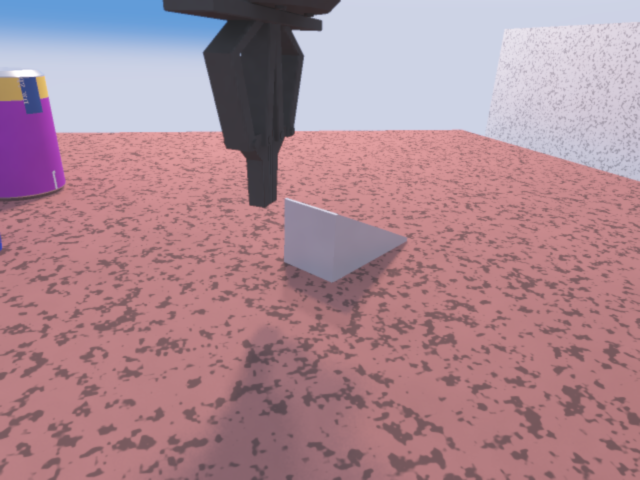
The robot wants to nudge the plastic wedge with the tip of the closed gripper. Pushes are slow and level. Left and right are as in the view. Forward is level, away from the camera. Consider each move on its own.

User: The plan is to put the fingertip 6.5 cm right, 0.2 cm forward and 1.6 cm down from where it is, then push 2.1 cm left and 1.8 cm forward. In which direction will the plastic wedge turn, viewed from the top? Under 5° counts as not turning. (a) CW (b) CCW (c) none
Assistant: a

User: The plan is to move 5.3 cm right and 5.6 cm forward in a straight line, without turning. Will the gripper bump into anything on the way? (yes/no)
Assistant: no

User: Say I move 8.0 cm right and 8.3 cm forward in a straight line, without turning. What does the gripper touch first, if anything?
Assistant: Nothing

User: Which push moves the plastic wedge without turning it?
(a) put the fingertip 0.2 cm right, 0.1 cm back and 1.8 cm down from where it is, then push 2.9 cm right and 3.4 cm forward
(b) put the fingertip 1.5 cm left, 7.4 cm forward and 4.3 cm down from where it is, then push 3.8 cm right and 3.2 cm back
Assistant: (a)

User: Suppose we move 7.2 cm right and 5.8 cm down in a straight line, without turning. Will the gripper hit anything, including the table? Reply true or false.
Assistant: true

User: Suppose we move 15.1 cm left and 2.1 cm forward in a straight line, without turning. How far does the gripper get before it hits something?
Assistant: All the way

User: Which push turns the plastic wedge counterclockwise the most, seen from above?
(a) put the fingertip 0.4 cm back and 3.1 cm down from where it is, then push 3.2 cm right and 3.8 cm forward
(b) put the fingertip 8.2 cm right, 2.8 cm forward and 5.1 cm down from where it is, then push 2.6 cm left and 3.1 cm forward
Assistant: (b)
